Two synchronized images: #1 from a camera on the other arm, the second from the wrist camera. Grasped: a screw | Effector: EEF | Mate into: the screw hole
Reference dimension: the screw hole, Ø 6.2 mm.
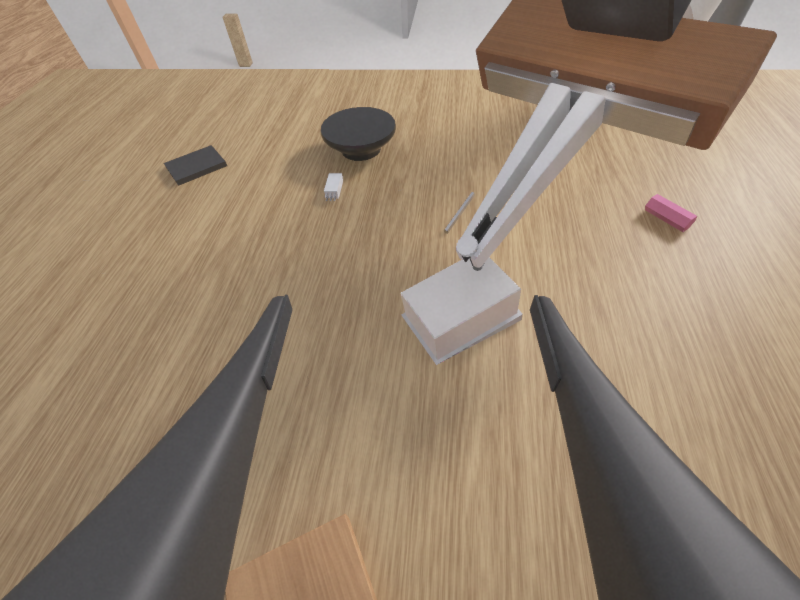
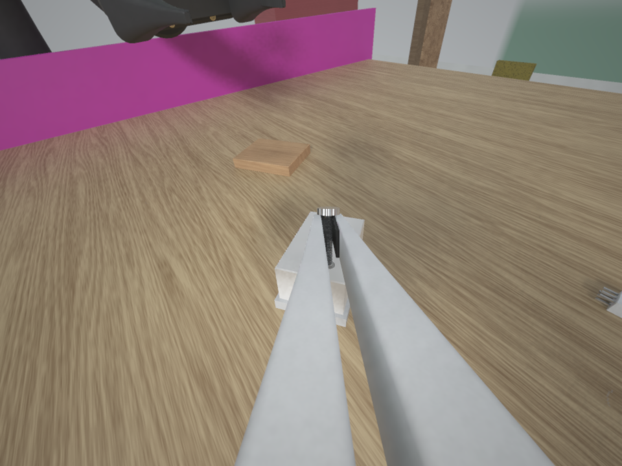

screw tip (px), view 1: (480, 263)
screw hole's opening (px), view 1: (477, 266)
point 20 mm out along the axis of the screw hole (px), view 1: (478, 245)
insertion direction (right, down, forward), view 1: [0.14, 0.55, 0.82]
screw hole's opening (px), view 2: (329, 264)
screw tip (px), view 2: (327, 264)
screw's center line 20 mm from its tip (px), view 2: (328, 228)
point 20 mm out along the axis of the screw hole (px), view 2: (329, 236)
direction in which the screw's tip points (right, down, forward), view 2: [0.01, 0.98, 0.21]
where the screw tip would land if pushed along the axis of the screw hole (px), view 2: (327, 267)
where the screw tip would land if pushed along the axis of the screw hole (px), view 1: (480, 265)

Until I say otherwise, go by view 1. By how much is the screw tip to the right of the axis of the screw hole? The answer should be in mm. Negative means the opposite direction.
2.0

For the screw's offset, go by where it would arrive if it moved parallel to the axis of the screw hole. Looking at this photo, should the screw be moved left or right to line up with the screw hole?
It should be moved left.

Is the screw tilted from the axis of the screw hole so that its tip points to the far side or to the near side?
far side

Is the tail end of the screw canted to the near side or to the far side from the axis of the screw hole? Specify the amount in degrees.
20.4° to the near side

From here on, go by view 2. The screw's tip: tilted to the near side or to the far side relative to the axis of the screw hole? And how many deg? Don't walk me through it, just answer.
25.3° to the near side
